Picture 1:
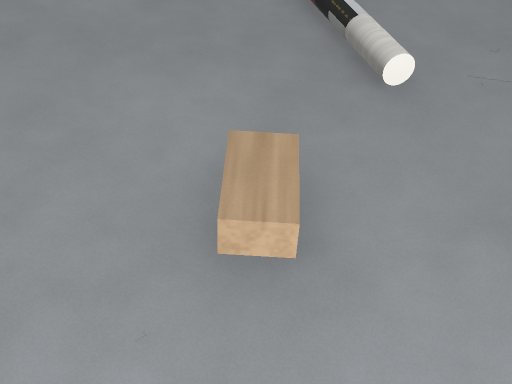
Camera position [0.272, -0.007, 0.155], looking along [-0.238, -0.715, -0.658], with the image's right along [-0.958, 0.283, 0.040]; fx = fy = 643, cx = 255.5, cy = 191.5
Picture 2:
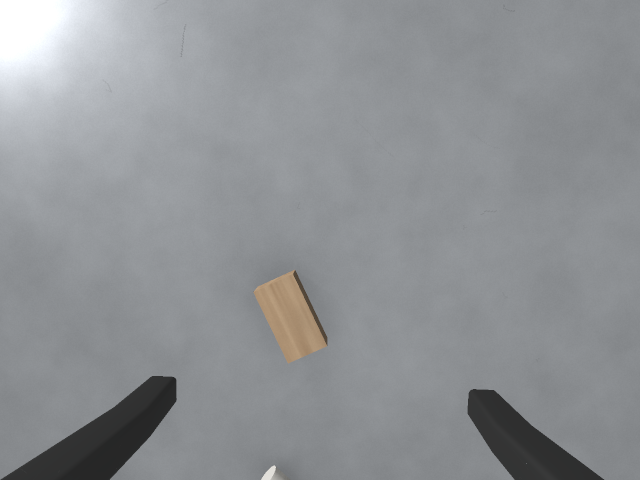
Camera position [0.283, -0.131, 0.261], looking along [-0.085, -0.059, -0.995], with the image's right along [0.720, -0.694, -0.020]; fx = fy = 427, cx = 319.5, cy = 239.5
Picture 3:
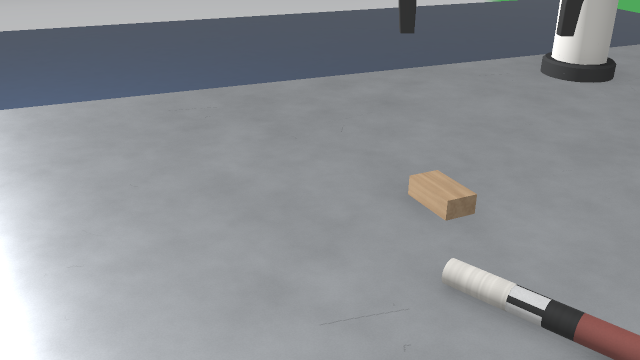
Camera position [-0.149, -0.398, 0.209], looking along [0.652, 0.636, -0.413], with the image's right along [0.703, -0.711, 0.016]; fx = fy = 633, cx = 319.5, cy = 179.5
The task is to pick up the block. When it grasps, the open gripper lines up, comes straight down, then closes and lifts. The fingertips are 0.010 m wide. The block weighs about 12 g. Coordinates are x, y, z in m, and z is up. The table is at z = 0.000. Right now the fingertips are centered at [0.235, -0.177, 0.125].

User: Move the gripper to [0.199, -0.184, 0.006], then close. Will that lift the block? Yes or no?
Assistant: No
